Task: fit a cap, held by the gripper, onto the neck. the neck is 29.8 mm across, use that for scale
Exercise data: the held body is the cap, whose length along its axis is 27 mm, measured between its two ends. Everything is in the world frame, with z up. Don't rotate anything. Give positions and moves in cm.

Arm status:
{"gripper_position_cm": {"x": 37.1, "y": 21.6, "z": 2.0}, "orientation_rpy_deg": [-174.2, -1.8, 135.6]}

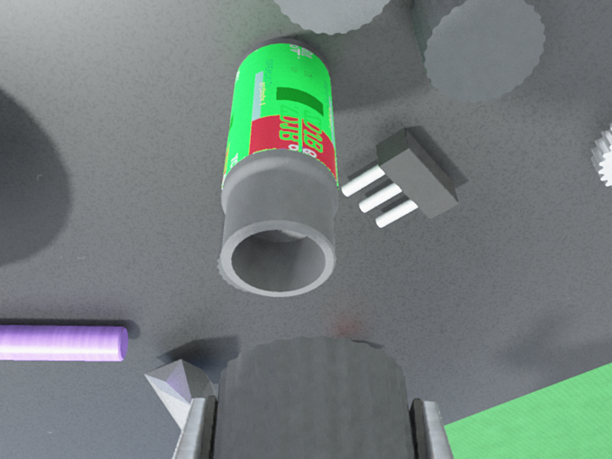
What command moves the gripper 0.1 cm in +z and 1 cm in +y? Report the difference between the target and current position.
{"x": 0.0, "y": 1.0, "z": 0.1}
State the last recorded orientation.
[-174.2, -1.8, 135.6]
